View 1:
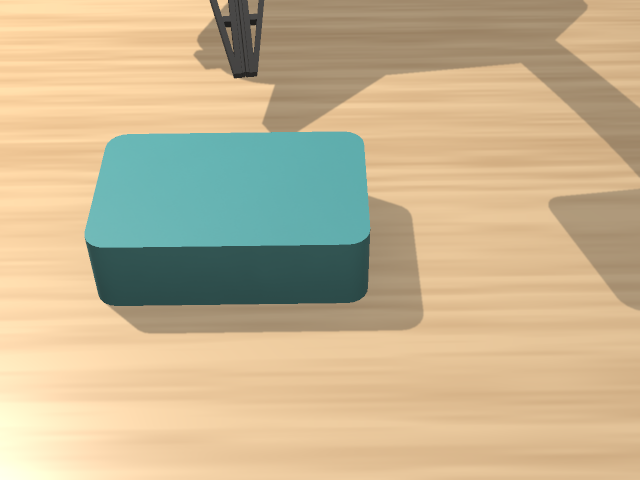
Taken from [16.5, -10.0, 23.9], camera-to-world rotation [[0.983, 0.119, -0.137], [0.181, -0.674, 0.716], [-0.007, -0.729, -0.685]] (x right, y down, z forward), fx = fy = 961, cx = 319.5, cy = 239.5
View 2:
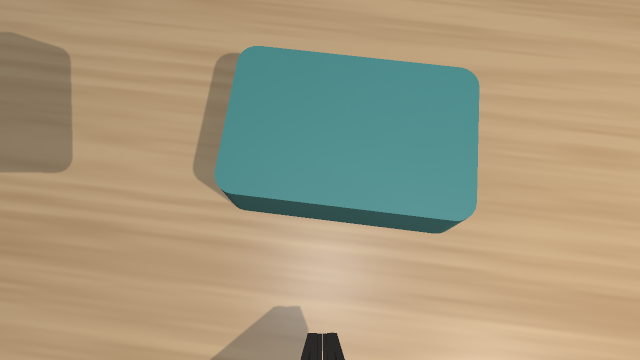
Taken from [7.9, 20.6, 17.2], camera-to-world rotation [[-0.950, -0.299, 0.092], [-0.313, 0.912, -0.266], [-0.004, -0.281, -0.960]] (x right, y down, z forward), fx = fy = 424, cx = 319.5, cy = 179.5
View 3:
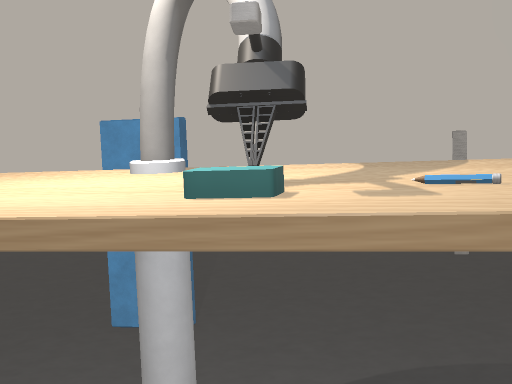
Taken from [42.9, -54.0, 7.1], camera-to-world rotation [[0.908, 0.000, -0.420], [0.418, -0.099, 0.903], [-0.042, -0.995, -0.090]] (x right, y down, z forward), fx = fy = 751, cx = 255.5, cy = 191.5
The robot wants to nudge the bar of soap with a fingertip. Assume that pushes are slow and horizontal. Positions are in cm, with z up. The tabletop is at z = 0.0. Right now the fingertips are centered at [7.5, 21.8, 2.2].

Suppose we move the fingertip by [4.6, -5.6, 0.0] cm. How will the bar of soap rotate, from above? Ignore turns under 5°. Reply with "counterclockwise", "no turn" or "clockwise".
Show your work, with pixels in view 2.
The push goes from [322, 342] to [251, 150].
In view 2, it goes mostly up.
The center of mass is at [348, 141]. Projected to the push's height, it's at [350, 132].
The push's line passes left of the center of mass.
Pushing up, left of the center of mass, turns it clockwise.
Answer: clockwise

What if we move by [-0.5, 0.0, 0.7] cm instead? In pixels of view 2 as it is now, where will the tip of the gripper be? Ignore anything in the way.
[336, 349]

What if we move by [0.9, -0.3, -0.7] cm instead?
[299, 323]

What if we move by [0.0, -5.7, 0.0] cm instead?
[369, 185]
